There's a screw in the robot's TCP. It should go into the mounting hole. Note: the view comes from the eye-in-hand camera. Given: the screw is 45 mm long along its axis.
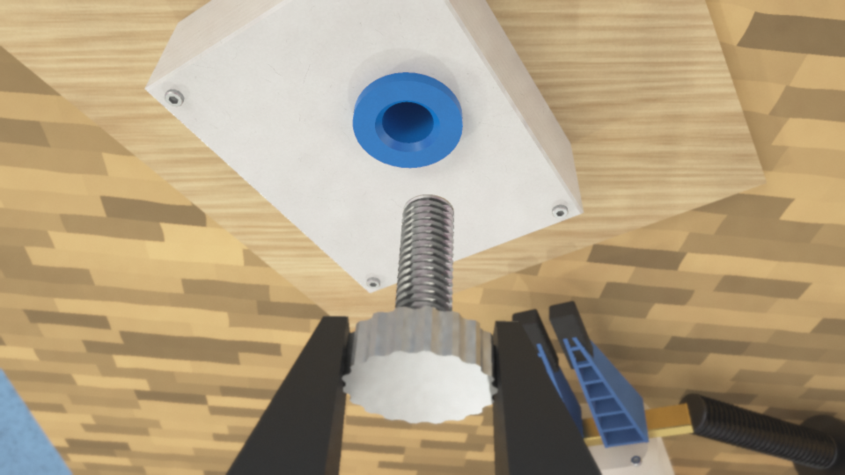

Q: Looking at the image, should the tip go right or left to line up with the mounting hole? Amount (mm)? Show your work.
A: Tip at (428, 210), mounting hole at (407, 127)
Gap along the axis ≈ 30.9 mm
Pushed straight in, it lands at (430, 125)
Its miss has a component of 23.1 px right
Scale that way ≈ 3.87 px/mm
Offset = 23.1 / 3.87 = 6.0 mm
Final answer: left, 6.0 mm

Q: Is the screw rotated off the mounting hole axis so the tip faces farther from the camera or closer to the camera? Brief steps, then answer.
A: If it were straight, the screw would be seen about 46° from end-on
It's seen about 48° from end-on
Its back end leans 48 - 46 = 2° farther from the camera, so its tip points closer to the camera
Final answer: closer

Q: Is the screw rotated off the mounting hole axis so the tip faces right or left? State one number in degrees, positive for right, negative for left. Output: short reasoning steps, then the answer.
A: Tip at (428, 210)
30 mm back along its center line: (422, 323)
If it were straight, that would be at (426, 319)
The difference has a component of 2.9 px left
At about 5.06 px/mm, that's 2.9 / 5.06 = 0.6 mm
Its back end leans asin(0.6 / 30) = 1° that way, so its tip points right
Final answer: 1

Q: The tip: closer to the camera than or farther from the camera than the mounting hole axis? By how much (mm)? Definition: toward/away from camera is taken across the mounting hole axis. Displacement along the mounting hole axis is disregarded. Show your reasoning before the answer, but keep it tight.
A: Tip at (428, 210), mounting hole at (407, 127)
Gap along the axis ≈ 30.9 mm
Pushed straight in, it lands at (430, 125)
Its miss has a component of 3.2 px closer to the camera
Scale that way ≈ 3.07 px/mm
Offset = 3.2 / 3.07 = 1.0 mm
Final answer: closer, 1.0 mm
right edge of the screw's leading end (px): (453, 212)
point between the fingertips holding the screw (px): (421, 330)
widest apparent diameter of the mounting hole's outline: 52 px
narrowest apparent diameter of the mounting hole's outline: 41 px
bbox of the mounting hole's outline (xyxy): [381, 106, 433, 147]
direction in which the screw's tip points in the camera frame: [0.04, -0.77, 0.64]
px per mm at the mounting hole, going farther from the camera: 3.1
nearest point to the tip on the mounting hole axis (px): (402, 212)
